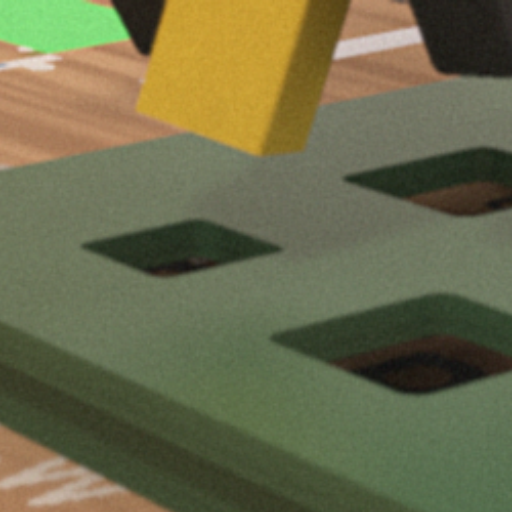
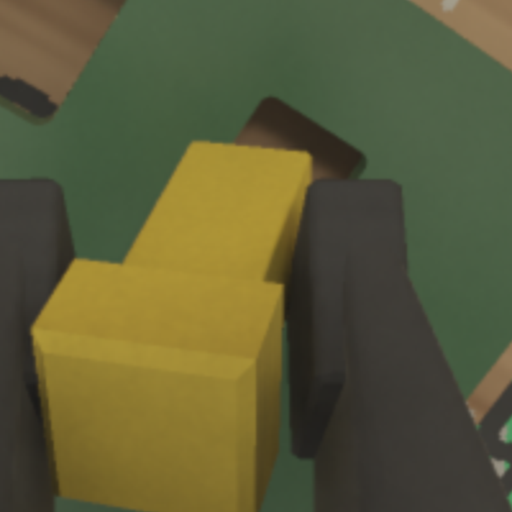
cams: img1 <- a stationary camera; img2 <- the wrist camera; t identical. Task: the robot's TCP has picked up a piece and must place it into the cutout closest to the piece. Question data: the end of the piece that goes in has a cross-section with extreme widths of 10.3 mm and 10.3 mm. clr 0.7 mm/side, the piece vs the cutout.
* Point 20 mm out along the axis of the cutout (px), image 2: x=305, y=250
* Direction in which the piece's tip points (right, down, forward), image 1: [-0.29, 0.91, 0.29]
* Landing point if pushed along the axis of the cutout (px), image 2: x=244, y=169
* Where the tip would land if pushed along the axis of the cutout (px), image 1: x=223, y=254
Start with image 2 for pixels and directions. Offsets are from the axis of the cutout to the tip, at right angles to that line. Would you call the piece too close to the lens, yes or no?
Yes
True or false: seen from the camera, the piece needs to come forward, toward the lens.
False
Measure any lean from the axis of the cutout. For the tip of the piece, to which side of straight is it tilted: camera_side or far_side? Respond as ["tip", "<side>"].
["tip", "camera_side"]
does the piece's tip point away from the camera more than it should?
no
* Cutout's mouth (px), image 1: x=181, y=247
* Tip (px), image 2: x=250, y=200
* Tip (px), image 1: x=220, y=131
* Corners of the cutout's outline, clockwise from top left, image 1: x=73, y=245, x=199, y=217, x=289, y=249, x=161, y=280
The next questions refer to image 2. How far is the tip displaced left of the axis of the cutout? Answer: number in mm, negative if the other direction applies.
3.5
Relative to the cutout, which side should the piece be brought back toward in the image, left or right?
Right
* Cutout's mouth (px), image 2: x=285, y=176
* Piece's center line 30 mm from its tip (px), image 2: x=151, y=421
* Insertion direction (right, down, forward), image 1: [0.03, 0.92, 0.39]
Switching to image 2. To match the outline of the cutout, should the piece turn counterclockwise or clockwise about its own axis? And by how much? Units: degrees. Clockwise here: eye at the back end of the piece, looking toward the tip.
Clockwise, 32 deg
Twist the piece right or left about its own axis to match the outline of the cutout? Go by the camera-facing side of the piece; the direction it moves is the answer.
Right
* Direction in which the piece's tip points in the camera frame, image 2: [0.26, -0.55, 0.79]
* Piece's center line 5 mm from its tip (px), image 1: x=240, y=65
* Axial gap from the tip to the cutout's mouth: 9.4 mm
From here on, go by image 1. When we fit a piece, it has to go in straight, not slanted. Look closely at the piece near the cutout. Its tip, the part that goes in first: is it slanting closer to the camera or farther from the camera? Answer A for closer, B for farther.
A
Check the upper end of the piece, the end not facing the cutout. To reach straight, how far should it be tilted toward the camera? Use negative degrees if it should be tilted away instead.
6°
